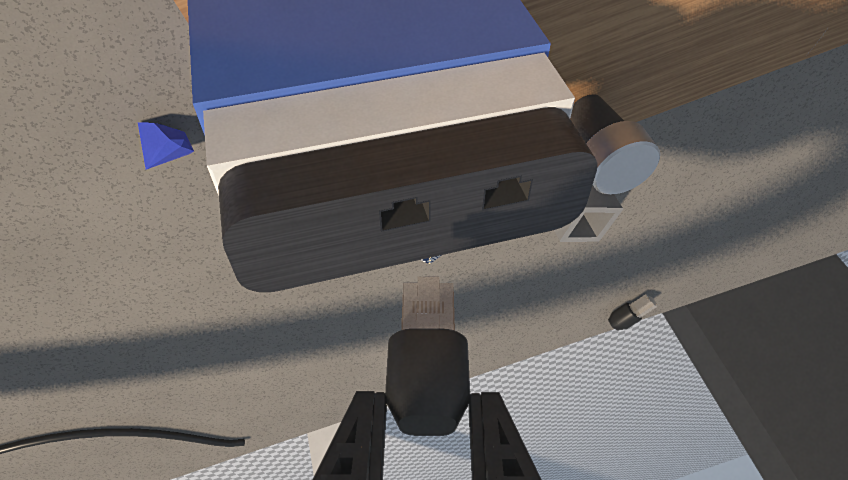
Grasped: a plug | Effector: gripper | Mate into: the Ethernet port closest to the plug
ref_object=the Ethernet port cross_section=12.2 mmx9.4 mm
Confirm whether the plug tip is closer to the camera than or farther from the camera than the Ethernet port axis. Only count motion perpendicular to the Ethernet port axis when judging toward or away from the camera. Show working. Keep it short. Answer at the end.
Leading end at (428,291), Ethernet port at (405,216)
Gap along the axis ≈ 20.7 mm
Pushed straight in, it lands at (406,225)
Its miss has a component of 9.6 px farther from the camera
Scale that way ≈ 2.5 px/mm
Offset = 9.6 / 2.5 = 3.8 mm
=> Farther
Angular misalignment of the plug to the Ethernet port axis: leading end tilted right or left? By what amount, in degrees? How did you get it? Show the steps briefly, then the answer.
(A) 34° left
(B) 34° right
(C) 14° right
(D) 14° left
Leading end at (428,291)
30 mm back along its center line: (427,408)
If it were straight, that would be at (467,408)
The difference has a component of 37.2 px left
At about 4.93 px/mm, that's 37.2 / 4.93 = 7.5 mm
Its rear end leans asin(7.5 / 30) = 14° that way, so its leading end points right
=> C
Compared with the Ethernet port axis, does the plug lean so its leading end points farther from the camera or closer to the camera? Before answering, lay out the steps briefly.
If it were straight, the plug would be seen about 58° from end-on
It's seen about 51° from end-on
Its rear end leans 58 - 51 = 7° closer to the camera, so its leading end points farther from the camera
=> Farther
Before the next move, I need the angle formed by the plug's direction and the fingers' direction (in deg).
0°
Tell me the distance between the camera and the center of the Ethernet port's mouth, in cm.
15.2 cm
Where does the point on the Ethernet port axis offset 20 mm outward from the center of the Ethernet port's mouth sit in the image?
(426,279)
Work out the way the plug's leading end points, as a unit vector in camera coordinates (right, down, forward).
[0.01, -0.72, 0.69]
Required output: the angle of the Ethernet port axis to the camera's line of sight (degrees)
50°
